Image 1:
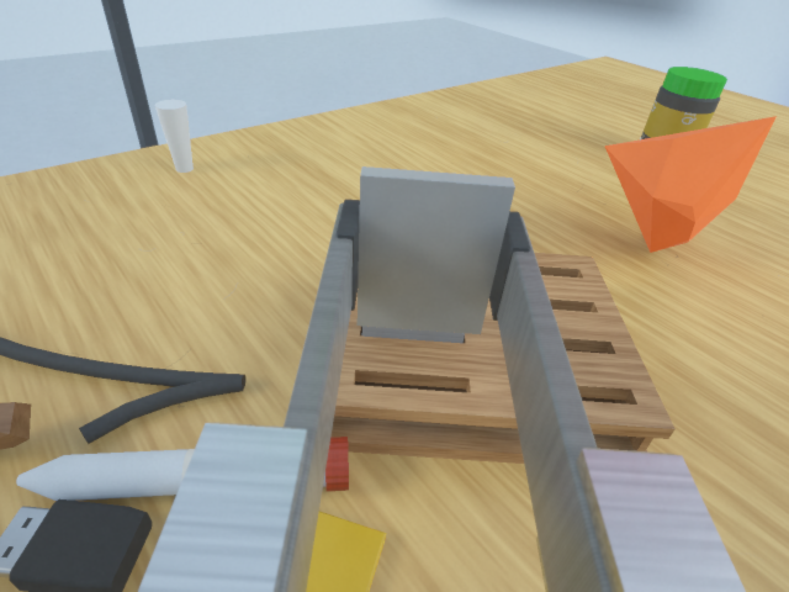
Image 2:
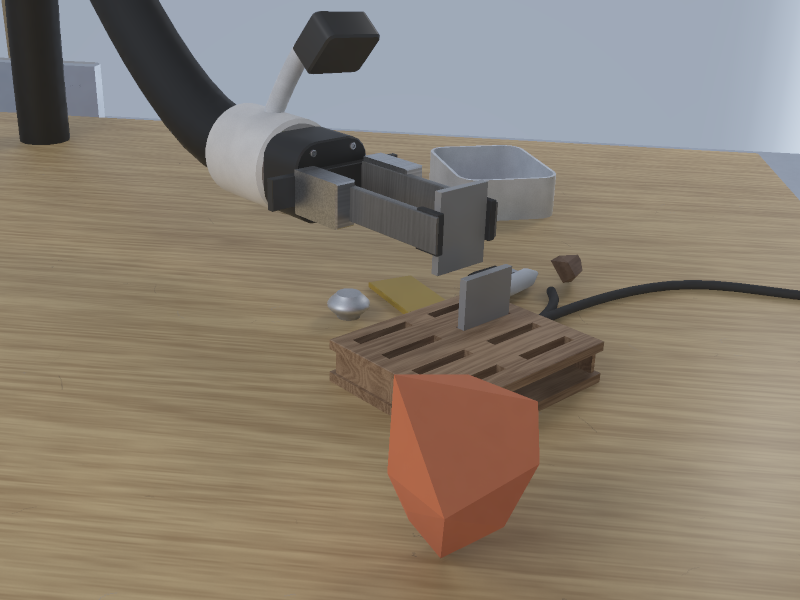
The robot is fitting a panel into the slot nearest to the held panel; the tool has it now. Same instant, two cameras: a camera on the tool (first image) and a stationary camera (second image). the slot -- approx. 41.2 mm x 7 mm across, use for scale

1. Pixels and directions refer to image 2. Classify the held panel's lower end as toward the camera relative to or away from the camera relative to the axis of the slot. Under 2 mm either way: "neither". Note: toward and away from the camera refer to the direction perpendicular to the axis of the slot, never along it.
neither
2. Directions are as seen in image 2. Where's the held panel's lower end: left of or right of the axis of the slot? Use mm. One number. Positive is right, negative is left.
1
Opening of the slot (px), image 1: [412, 381]
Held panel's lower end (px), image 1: [418, 325]
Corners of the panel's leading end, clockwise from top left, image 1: [358, 315], [478, 324], [480, 335], [357, 326]
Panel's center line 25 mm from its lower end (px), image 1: [426, 261]
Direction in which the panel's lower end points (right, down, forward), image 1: [-0.06, 0.77, 0.63]
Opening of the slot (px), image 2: [454, 307]
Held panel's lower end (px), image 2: [457, 267]
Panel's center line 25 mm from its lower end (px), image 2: [459, 229]
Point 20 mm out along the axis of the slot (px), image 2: [456, 277]
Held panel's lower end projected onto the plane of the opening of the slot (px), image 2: [455, 307]
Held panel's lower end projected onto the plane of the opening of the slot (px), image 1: [411, 379]
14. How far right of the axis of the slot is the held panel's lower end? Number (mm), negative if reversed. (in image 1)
0
